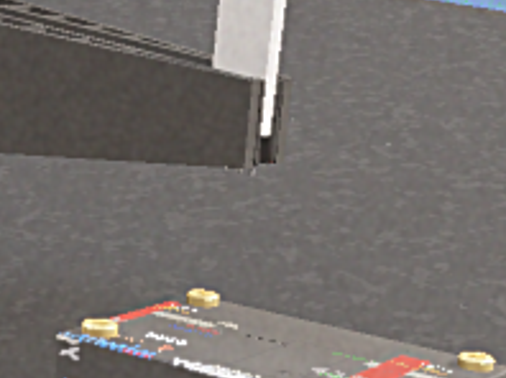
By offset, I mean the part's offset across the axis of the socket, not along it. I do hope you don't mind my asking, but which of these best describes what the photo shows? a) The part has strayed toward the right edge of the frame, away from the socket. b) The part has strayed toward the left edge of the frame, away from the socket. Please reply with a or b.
b
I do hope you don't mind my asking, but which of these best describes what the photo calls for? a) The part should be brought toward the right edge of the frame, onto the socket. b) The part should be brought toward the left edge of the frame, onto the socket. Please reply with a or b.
a
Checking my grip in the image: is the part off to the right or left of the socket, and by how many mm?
Left, 9 mm
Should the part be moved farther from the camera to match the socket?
No
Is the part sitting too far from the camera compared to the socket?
Yes
